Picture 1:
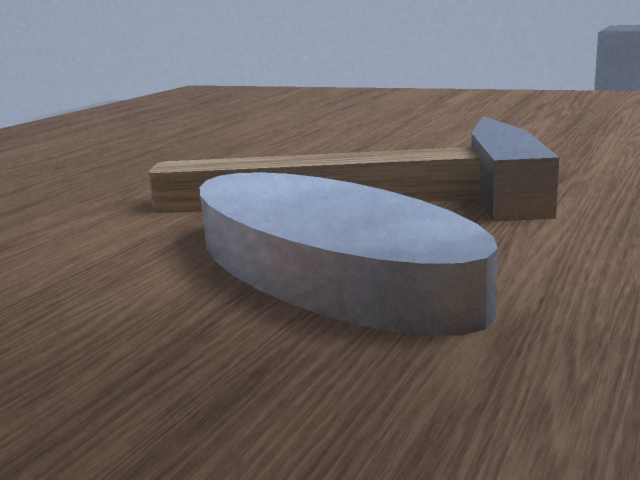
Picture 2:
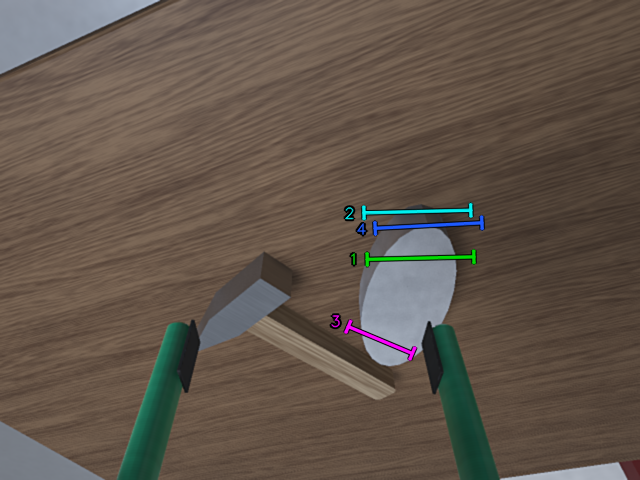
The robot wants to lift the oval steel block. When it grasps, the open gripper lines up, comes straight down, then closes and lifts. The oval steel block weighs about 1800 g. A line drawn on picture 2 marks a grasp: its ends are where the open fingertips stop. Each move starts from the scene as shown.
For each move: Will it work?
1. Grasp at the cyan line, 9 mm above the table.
No
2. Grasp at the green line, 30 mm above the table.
No
